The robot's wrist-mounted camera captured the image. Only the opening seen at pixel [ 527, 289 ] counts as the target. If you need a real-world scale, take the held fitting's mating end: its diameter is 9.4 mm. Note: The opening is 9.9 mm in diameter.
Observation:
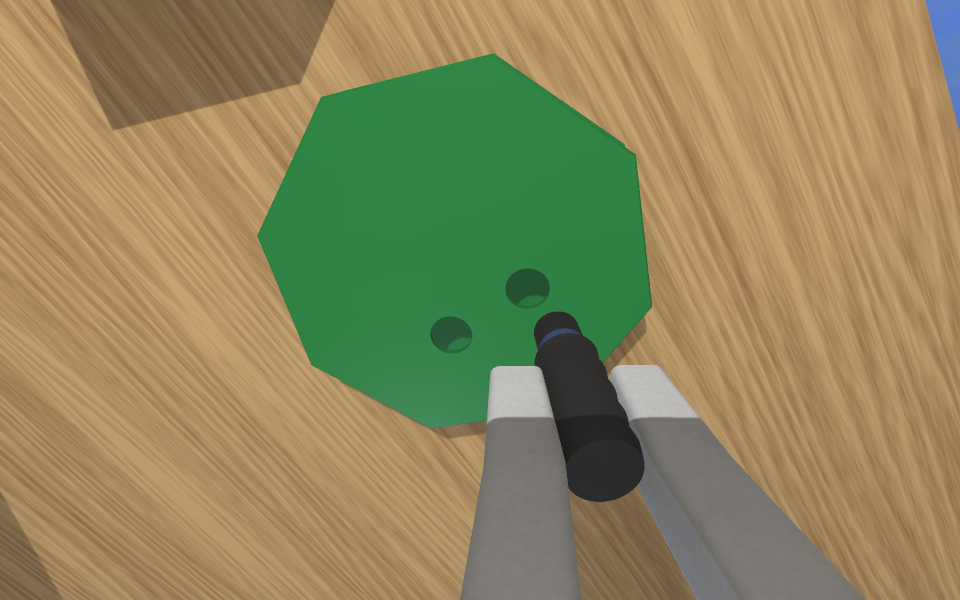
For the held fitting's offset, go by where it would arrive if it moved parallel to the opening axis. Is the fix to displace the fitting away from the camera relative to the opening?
No
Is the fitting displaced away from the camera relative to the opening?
Yes
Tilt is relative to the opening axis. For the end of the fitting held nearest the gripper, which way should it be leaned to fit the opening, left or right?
left
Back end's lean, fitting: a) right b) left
a
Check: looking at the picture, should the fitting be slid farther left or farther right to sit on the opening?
Farther left
